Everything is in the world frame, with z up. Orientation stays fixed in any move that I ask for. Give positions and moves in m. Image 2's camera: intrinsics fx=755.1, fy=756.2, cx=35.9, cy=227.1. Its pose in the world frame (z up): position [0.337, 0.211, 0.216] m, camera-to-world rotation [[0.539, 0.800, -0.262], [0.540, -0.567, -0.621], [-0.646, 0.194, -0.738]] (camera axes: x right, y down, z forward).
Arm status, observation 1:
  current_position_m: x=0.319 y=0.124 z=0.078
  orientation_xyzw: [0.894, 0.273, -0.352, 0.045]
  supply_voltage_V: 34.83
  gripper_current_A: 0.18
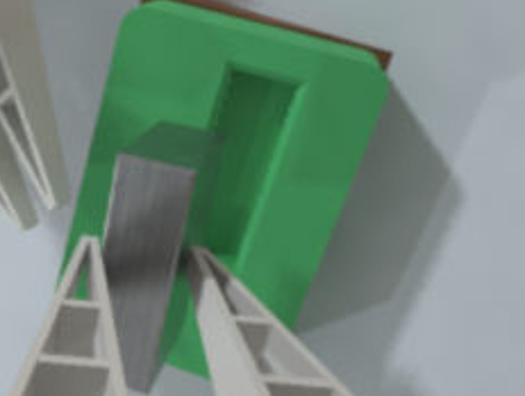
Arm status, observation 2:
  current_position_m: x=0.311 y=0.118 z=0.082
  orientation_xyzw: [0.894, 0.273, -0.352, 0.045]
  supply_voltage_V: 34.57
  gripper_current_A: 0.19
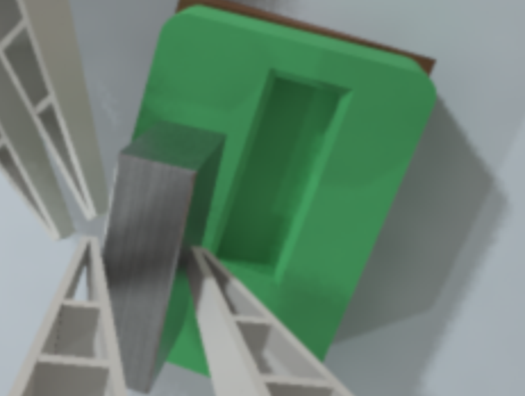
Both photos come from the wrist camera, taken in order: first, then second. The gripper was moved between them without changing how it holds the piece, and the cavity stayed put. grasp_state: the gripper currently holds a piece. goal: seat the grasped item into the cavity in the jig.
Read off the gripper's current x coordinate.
0.311

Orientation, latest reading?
[0.894, 0.273, -0.352, 0.045]

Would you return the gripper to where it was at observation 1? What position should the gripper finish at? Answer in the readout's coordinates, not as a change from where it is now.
x=0.319 y=0.124 z=0.078

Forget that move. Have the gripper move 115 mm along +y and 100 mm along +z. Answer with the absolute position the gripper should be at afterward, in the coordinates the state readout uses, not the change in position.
x=0.311 y=0.233 z=0.182
